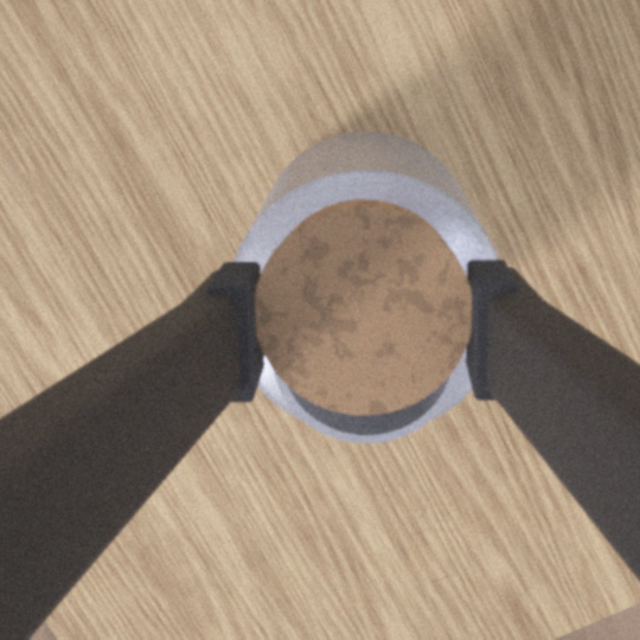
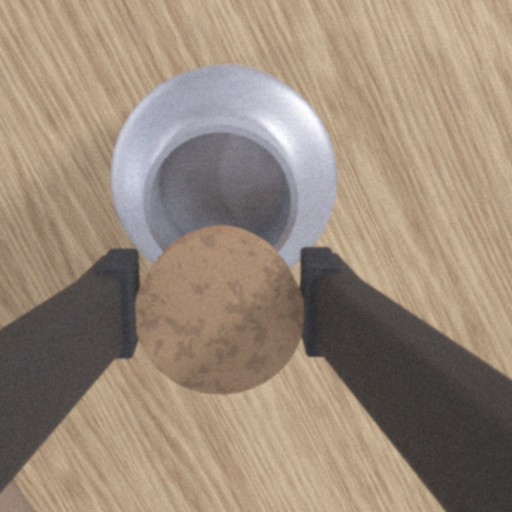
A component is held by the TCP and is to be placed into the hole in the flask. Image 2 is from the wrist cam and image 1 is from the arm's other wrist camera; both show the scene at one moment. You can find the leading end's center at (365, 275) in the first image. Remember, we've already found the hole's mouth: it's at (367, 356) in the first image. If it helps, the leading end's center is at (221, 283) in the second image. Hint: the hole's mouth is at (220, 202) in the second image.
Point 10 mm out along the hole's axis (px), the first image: (367, 376)
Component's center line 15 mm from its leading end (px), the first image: (364, 300)
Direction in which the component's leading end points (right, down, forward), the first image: [0.00, -0.23, 0.97]
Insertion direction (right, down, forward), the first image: [-0.01, -0.23, 0.97]
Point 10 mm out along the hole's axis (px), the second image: (219, 211)
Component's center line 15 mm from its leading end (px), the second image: (220, 305)
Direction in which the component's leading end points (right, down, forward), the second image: [0.00, -0.23, 0.97]
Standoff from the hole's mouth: 6.0 mm
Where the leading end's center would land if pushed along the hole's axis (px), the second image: (221, 275)
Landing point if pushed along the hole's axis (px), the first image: (365, 266)

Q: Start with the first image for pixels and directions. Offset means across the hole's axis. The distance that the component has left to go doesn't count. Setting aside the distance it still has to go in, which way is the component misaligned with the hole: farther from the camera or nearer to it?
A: Nearer

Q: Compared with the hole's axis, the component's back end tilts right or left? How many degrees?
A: 1° left
